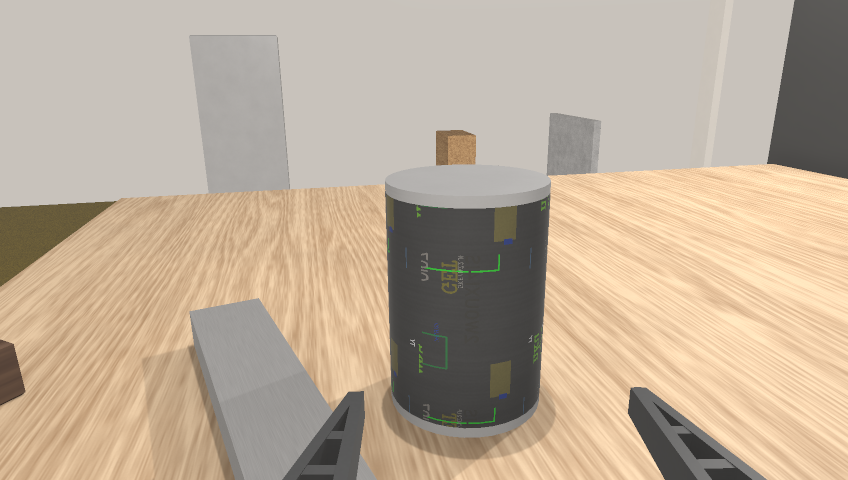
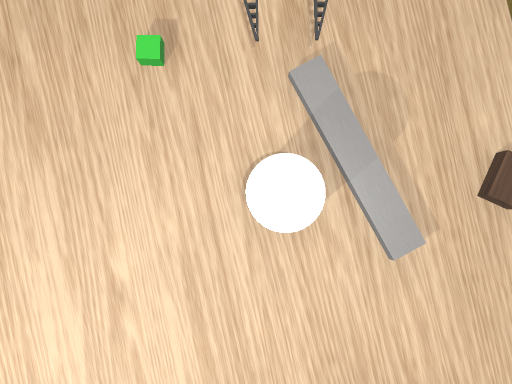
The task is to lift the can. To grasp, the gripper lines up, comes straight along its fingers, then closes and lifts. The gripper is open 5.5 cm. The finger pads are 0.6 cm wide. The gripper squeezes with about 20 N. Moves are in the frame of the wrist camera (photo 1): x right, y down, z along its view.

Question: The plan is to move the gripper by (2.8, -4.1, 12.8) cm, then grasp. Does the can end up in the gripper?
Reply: No

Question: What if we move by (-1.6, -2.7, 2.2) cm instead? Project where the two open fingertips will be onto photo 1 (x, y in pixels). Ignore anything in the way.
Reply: (306, 270) and (530, 267)

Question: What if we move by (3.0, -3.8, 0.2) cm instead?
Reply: (506, 221) and (766, 217)
